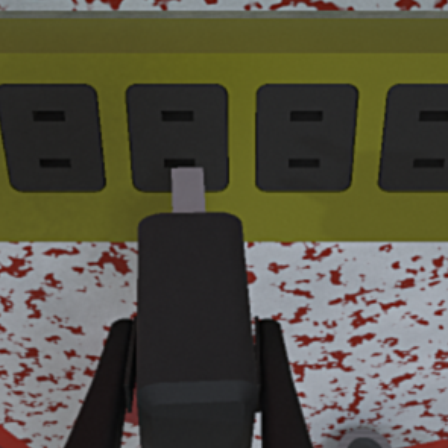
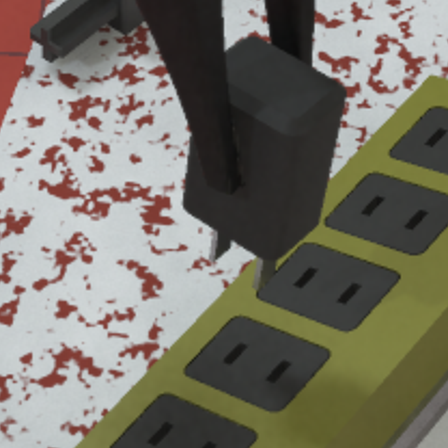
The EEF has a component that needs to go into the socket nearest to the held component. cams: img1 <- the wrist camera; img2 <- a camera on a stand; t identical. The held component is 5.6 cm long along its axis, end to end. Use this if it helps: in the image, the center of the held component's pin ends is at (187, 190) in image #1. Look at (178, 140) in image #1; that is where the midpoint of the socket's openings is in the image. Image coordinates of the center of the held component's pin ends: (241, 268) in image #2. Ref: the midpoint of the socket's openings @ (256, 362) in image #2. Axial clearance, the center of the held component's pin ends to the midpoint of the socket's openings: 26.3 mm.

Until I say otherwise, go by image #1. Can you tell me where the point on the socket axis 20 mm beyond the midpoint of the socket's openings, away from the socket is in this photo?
(173, 185)

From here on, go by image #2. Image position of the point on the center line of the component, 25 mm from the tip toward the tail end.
(254, 189)

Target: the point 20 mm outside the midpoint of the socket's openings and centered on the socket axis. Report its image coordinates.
(245, 301)

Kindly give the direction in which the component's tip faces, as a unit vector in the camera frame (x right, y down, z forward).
[0.02, 0.57, 0.82]

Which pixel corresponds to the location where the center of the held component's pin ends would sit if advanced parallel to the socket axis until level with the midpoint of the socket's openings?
(255, 349)

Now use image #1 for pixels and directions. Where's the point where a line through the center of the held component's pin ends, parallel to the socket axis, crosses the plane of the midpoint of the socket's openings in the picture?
(192, 129)

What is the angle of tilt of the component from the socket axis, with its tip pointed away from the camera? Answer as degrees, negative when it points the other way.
-13.8

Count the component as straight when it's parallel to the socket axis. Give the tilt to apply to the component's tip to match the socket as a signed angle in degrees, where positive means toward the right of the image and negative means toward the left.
+5.8°

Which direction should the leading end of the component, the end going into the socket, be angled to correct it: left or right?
right

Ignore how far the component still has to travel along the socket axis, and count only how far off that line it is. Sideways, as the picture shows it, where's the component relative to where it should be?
Too far right

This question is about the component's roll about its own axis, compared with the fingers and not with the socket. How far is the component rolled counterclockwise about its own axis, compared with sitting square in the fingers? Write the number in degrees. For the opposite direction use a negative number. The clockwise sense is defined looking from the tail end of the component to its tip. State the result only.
-2.6

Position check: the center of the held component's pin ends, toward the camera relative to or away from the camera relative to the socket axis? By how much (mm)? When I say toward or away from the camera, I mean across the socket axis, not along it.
3.2 mm toward

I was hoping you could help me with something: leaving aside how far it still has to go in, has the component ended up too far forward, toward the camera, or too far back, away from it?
forward
